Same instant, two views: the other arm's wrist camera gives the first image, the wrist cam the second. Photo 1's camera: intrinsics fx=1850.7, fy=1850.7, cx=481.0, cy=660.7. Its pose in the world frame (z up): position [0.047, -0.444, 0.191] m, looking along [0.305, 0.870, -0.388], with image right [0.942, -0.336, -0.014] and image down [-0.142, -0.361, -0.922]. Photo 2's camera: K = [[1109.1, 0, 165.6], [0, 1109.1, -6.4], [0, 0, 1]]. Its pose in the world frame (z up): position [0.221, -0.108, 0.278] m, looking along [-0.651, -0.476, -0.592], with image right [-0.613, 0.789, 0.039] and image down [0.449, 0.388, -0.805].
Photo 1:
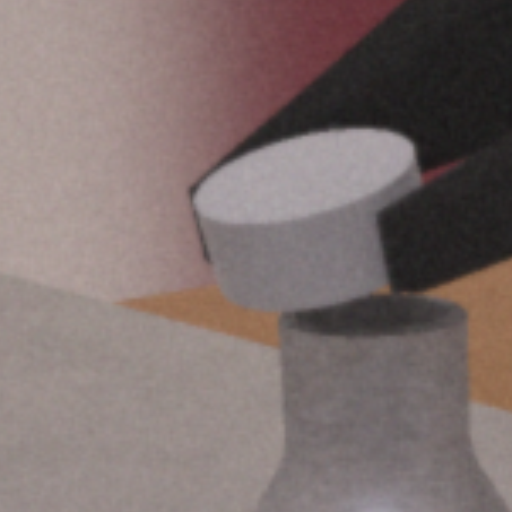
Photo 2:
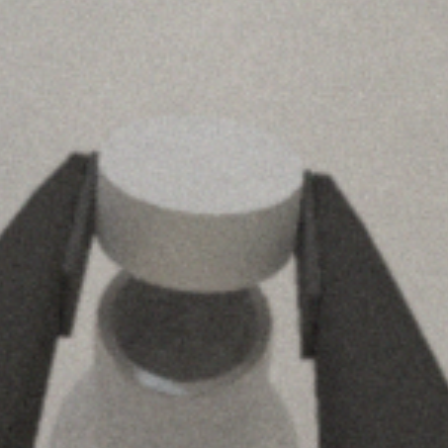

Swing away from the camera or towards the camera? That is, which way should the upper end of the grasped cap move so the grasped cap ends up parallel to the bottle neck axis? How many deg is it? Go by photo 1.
away, 12°
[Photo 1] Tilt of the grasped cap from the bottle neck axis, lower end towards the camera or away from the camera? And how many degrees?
away, 12°
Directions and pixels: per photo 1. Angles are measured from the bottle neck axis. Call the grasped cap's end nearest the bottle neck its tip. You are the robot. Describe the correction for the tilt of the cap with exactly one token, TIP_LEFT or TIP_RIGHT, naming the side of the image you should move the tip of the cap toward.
TIP_LEFT
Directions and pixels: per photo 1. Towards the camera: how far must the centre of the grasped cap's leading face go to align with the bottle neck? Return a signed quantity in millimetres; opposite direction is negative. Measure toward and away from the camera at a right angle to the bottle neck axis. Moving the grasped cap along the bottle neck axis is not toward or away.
-6.8
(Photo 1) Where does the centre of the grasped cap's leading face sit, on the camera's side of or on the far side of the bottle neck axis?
camera's side
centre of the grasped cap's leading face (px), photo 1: (326, 261)
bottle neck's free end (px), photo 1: (372, 311)
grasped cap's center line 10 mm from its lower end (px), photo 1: (309, 197)
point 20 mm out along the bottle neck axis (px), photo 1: (368, 178)
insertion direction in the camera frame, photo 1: [0.01, 0.92, 0.39]
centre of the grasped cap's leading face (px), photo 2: (194, 234)
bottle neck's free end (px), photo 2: (184, 317)
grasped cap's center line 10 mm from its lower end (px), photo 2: (199, 180)
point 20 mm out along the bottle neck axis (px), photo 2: (191, 233)
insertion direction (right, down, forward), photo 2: [-0.04, 0.81, 0.59]
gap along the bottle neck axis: 9.2 mm
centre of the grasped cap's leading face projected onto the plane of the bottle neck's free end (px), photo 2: (191, 271)
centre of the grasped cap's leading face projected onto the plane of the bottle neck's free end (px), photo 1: (329, 322)
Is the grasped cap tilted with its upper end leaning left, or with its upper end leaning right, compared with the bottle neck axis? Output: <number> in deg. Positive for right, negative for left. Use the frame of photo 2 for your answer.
1
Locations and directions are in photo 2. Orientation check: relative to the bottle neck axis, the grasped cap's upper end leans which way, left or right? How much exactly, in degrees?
right, 1°
